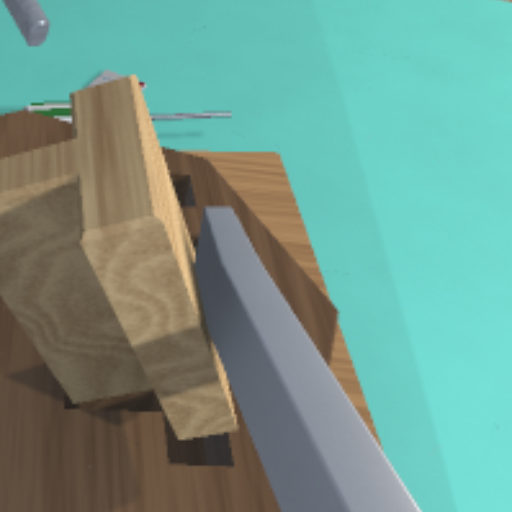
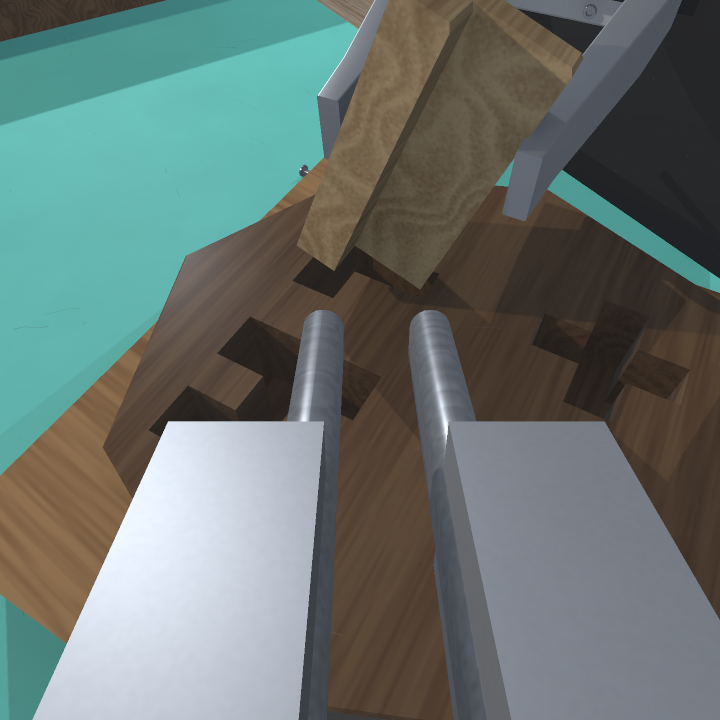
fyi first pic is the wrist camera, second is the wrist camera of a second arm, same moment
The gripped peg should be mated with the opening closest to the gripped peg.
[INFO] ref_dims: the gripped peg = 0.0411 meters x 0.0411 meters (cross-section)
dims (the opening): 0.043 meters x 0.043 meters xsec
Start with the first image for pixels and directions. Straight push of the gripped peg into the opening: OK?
No. Swing the gripped peg's back end 18.0° right and 8.9° farther from the camera, pivoting on its tip. Twist it 2.0° clockwise, as seen from its back end. Then guide it straight in.
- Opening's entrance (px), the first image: (142,388)
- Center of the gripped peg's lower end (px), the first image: (146,371)
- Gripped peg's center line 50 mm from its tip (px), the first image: (92,263)
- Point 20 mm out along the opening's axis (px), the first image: (149,345)
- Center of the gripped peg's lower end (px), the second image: (375,247)
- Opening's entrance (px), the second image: (376,264)
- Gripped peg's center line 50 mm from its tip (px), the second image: (440,130)
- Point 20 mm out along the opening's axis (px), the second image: (377,219)
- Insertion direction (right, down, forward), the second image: [0.00, 0.60, 0.80]
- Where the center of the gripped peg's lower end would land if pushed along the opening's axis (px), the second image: (375,264)
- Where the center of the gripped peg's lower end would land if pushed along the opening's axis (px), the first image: (143,388)
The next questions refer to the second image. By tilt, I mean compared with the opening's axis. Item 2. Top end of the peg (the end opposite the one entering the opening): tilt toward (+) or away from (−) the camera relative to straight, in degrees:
5.0°
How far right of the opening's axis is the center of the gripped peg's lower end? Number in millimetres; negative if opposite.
-0.4
